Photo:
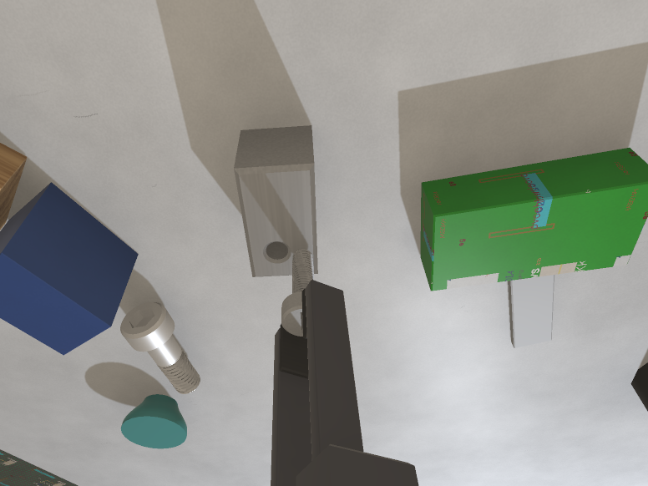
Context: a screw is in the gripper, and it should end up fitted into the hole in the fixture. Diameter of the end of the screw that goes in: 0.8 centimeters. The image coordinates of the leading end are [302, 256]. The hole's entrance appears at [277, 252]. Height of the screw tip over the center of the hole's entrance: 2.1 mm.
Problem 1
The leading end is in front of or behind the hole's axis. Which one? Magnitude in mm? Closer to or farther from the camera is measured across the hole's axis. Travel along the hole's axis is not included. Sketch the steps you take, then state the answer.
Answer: Leading end at [302, 256], hole at [277, 252]
Gap along the axis ≈ 2.1 mm
Pushed straight in, it lands at [302, 253]
Its miss has a component of 0.7 px away from the viewer
Scale that way ≈ 2.04 px/mm
Offset = 0.7 / 2.04 = 0.3 mm
So: Behind, 0.3 mm
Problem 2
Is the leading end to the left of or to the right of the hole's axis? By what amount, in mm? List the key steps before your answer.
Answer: Leading end at [302, 256], hole at [277, 252]
Gap along the axis ≈ 2.1 mm
Pushed straight in, it lands at [302, 253]
Its miss has a component of 25.6 px to the right
Scale that way ≈ 2.59 px/mm
Offset = 25.6 / 2.59 = 9.9 mm
So: Right, 9.9 mm
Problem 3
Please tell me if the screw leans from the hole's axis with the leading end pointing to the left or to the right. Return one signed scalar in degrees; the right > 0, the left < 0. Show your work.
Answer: Leading end at [302, 256]
10 mm back along its center line: [303, 274]
If it were straight, that would be at [303, 274]
The difference has a component of 0.0 px to the left
At about 2.72 px/mm, that's 0.0 / 2.72 = 0.0 mm
Its rear end leans asin(0.0 / 10) = 0° that way
So: 0
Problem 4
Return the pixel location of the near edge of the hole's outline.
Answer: [276, 243]
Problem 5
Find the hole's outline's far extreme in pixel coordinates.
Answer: [277, 261]
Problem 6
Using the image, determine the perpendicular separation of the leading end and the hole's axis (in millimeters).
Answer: 9.9 mm
